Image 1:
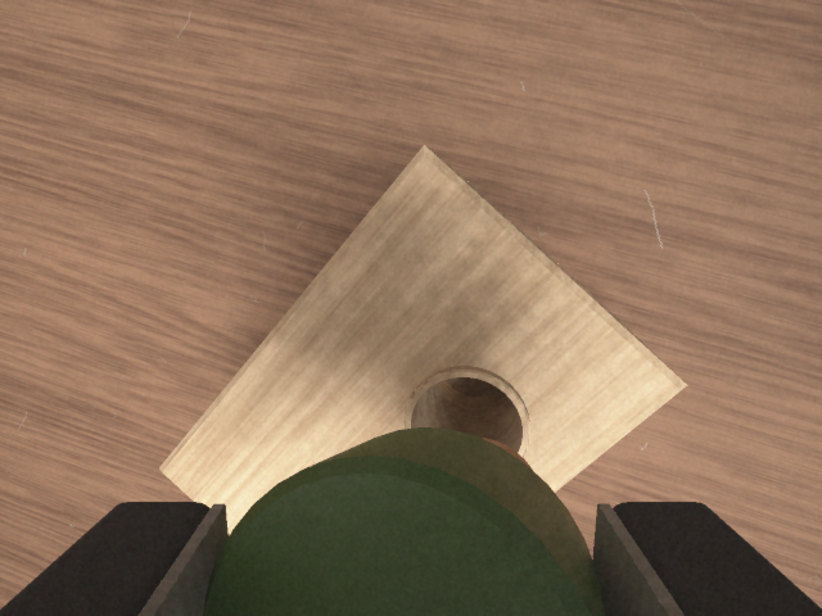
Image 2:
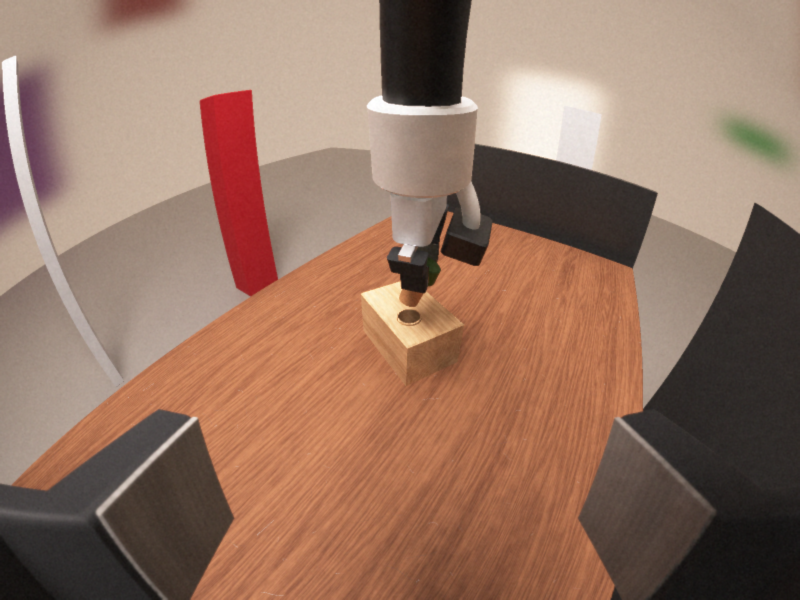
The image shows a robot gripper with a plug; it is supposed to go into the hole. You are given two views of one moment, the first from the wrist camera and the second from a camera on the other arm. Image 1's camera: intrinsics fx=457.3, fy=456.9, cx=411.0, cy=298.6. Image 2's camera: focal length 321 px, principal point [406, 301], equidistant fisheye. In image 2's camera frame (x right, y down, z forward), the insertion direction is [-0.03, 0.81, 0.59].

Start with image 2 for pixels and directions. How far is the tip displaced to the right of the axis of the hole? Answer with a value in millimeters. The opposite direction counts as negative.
-1.5
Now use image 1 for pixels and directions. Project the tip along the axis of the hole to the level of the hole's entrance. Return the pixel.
[485, 433]
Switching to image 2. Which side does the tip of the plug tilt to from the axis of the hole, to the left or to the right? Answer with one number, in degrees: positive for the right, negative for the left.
-19
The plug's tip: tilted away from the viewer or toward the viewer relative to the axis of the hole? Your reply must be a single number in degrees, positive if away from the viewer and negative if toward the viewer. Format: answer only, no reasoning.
-3
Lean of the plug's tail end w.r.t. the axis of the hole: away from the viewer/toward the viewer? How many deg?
away, 3°
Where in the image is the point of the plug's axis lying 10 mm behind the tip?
[411, 292]
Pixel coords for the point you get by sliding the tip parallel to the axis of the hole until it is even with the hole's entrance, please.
[407, 318]
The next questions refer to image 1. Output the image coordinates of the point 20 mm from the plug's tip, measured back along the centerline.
[453, 551]
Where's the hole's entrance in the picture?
[465, 429]
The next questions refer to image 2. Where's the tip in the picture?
[408, 300]
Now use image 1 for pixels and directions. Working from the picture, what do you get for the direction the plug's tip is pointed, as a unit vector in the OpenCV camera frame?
[0.30, 0.12, 0.95]
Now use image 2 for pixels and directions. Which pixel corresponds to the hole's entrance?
[409, 316]
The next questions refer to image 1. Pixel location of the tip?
[481, 500]
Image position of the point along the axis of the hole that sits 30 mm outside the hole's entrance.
[450, 530]
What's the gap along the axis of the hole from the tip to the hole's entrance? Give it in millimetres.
21.8 mm
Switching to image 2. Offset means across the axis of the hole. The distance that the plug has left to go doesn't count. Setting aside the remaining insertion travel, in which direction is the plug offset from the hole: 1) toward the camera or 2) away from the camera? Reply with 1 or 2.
1
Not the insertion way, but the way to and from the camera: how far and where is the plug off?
3.7 mm too close to the camera
